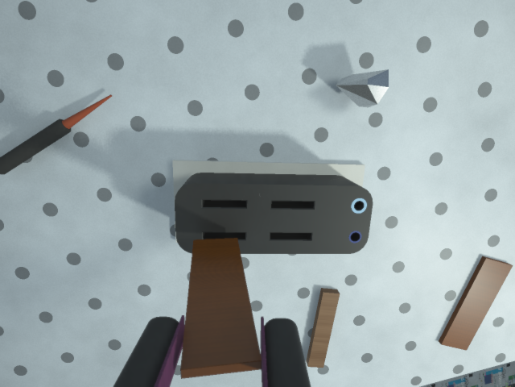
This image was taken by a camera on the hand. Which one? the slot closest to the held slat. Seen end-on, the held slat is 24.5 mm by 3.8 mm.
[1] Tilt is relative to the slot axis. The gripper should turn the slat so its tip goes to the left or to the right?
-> So the tip goes to the right.
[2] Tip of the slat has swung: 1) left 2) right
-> 1
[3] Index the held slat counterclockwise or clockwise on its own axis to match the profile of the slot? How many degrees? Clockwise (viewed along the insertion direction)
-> 0 deg
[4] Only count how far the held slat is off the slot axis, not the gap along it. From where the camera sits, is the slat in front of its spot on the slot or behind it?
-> behind
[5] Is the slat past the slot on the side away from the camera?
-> Yes
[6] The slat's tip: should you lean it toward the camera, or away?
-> away
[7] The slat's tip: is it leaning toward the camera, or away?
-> toward
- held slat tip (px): [215, 241]
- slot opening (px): [224, 236]
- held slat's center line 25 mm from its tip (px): [216, 266]
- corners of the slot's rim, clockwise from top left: [202, 232], [245, 233], [245, 239], [202, 239]
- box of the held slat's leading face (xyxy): [193, 237, 237, 245]
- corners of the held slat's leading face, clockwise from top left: [193, 239], [237, 237], [237, 243], [193, 245]
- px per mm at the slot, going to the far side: 1.6
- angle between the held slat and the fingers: 11 deg
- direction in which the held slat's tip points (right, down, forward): [-0.16, -0.32, 0.93]
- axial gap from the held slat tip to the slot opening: 0.0065 m
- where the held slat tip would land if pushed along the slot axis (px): [216, 237]
